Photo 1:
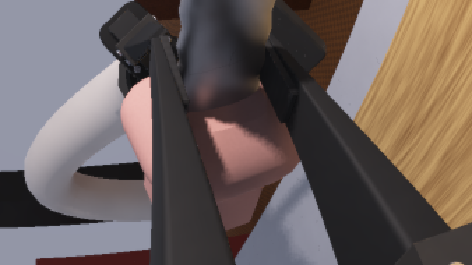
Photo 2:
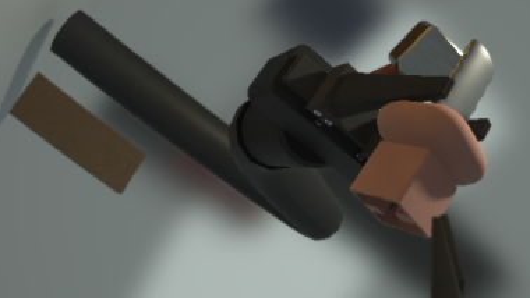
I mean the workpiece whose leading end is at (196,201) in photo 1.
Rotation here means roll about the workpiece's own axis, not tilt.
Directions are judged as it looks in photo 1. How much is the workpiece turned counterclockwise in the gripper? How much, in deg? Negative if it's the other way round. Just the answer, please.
+12.3
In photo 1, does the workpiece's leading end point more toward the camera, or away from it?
away
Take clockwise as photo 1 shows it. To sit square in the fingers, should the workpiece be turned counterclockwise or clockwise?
clockwise
